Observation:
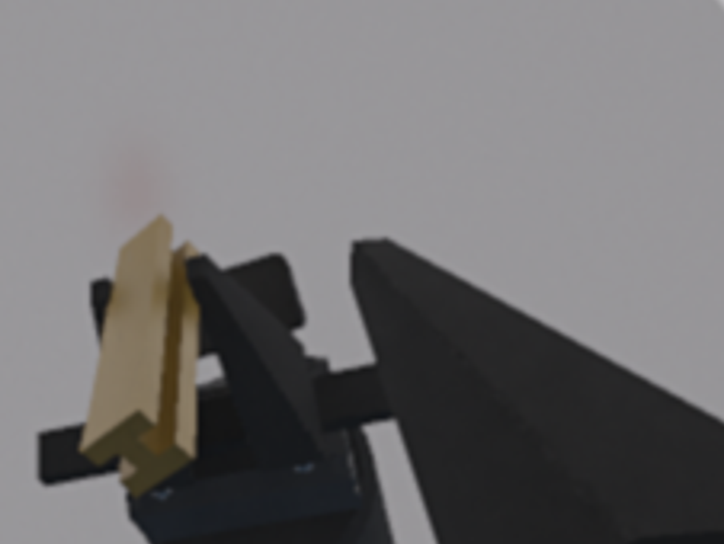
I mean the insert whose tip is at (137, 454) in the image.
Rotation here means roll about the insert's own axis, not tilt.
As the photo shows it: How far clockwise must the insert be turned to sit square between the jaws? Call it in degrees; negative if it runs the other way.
+27
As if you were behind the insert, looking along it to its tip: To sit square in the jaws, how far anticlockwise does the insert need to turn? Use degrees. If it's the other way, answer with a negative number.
+27
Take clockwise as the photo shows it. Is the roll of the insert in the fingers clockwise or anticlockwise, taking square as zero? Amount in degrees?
anticlockwise, 27 degrees
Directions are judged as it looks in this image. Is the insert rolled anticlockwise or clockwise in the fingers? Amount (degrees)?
anticlockwise, 27 degrees
